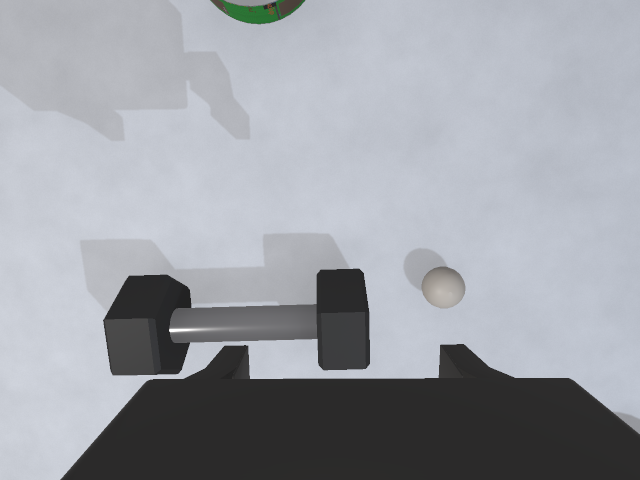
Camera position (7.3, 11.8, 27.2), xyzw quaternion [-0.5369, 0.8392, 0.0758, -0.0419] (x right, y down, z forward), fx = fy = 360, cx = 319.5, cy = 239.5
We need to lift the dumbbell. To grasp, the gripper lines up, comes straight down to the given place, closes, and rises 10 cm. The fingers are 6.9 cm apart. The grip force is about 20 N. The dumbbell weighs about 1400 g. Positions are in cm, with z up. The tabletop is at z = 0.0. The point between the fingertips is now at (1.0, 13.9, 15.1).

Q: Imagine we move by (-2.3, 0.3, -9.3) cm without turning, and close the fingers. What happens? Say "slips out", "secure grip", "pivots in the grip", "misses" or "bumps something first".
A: slips out
